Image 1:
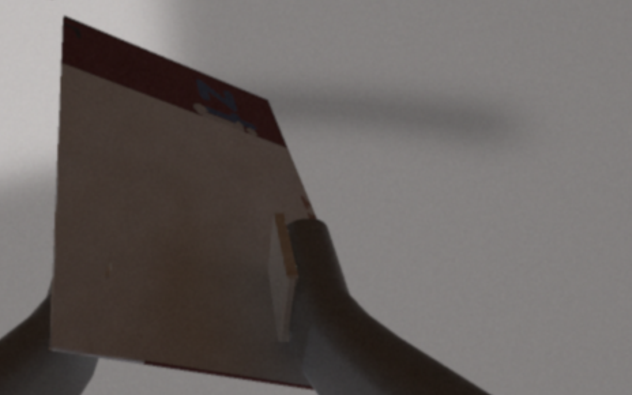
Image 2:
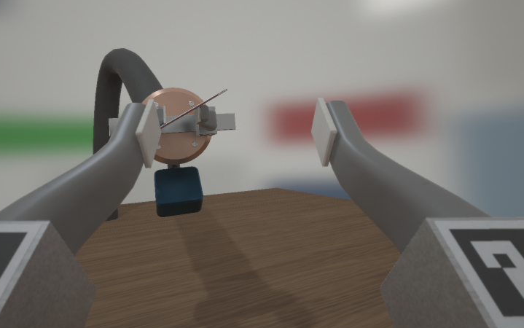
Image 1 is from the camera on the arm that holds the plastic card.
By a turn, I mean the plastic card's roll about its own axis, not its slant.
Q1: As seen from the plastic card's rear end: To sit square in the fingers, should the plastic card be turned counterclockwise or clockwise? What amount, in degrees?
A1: Counterclockwise, 28.3°

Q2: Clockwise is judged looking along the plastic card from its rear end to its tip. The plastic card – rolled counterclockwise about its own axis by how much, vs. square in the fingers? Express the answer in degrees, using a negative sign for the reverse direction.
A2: -28.3

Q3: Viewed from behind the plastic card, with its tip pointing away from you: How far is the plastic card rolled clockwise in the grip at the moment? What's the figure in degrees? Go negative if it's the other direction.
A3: 28.3
